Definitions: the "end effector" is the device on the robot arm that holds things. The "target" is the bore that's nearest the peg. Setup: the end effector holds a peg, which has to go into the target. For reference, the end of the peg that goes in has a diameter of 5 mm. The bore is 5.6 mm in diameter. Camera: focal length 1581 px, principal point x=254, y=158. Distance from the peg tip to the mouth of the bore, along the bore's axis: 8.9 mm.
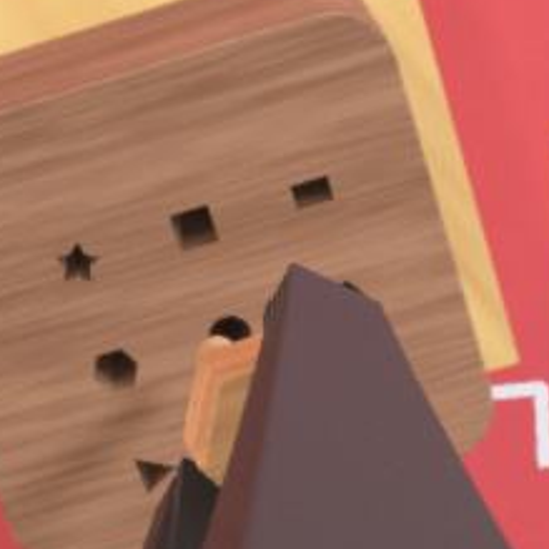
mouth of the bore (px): x=230, y=336
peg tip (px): x=216, y=356
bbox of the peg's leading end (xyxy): [196, 336, 236, 376]
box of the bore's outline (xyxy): [208, 316, 252, 356]
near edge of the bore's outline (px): x=229, y=316
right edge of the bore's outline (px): x=252, y=335
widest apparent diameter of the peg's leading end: 41 px
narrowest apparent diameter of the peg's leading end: 40 px
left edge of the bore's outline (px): x=208, y=337
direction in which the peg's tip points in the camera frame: [-0.14, -0.02, 0.99]
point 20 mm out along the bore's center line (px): x=235, y=401
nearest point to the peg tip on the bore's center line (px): x=232, y=363
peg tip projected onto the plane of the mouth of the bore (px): x=215, y=329
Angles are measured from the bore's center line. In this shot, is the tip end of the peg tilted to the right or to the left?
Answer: It's tilted to the left.
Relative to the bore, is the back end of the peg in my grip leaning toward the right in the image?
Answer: Yes
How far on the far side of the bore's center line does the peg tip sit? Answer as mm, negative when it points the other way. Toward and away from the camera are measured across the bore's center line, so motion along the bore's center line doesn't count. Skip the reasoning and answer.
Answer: -1
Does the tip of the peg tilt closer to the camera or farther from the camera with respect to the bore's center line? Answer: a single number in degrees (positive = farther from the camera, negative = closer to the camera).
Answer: 14
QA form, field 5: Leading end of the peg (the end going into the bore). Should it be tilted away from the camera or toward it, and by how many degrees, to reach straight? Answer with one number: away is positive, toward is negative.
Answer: -14°
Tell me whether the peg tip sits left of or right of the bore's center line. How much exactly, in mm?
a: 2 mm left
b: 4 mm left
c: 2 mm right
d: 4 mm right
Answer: a
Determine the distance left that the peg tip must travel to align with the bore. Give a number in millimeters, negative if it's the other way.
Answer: -2
